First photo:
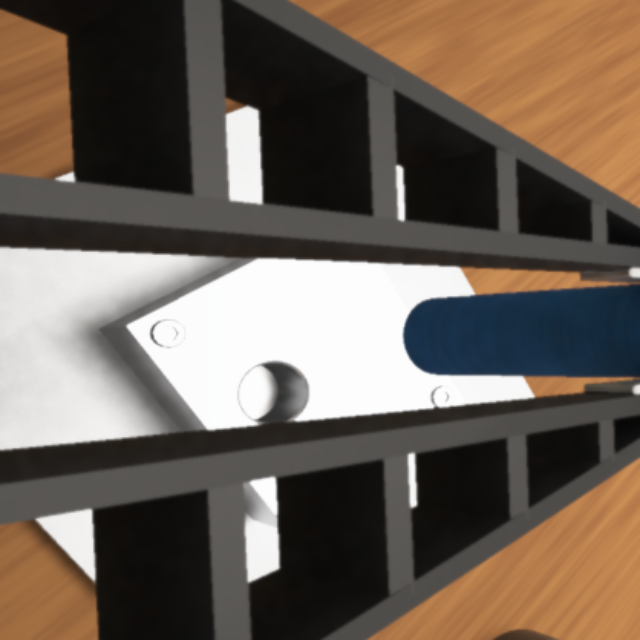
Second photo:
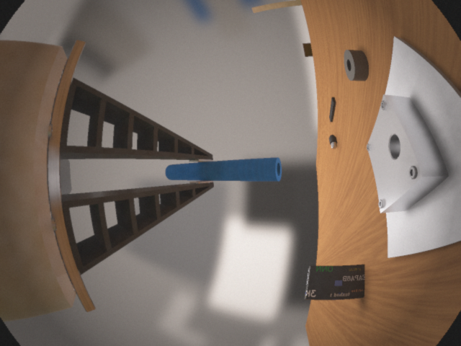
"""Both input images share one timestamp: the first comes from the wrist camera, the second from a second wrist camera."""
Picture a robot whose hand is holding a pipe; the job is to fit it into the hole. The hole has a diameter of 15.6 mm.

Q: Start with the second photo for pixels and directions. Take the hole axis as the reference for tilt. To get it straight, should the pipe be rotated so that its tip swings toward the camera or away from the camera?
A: Away from the camera
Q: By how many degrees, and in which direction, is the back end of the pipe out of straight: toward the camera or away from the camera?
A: 7°, away from the camera
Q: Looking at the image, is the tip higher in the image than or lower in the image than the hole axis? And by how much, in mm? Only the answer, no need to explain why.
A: lower, 12.9 mm
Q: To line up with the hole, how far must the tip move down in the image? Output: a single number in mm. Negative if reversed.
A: -12.9
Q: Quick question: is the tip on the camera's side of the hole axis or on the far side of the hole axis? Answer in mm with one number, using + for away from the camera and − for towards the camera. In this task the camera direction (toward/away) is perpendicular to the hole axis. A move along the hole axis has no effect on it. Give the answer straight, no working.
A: 0.4
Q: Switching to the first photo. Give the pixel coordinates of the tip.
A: (437, 336)
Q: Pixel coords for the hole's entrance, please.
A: (274, 393)
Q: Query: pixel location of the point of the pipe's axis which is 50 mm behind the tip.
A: (629, 331)
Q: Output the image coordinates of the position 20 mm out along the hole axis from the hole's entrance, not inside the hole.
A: (306, 395)
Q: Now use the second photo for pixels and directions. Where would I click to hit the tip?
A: (278, 169)
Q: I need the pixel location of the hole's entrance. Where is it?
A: (394, 146)
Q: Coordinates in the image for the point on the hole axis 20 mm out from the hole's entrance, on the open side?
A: (369, 146)
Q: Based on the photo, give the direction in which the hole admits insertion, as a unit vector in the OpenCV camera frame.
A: [0.91, -0.02, -0.42]
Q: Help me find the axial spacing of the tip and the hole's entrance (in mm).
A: 80.9 mm
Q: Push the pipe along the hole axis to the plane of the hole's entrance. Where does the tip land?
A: (394, 167)
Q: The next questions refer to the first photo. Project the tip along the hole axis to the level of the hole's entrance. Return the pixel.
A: (277, 343)
